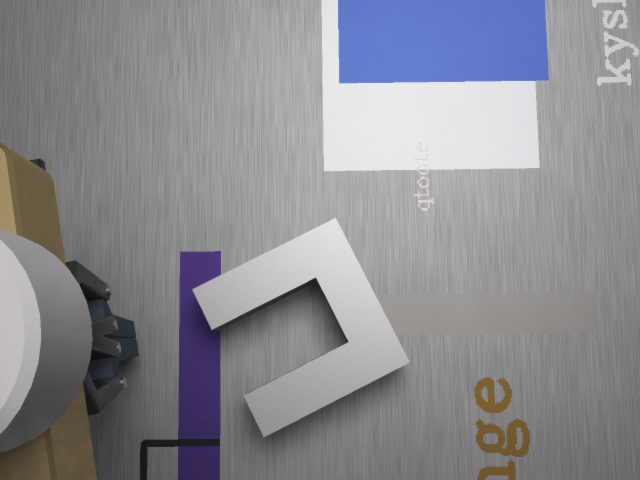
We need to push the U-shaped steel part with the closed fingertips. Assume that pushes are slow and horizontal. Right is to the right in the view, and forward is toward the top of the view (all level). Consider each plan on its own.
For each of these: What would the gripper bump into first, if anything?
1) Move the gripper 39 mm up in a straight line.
Nothing
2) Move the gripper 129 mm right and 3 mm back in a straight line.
The U-shaped steel part
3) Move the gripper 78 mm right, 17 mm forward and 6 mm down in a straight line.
The U-shaped steel part
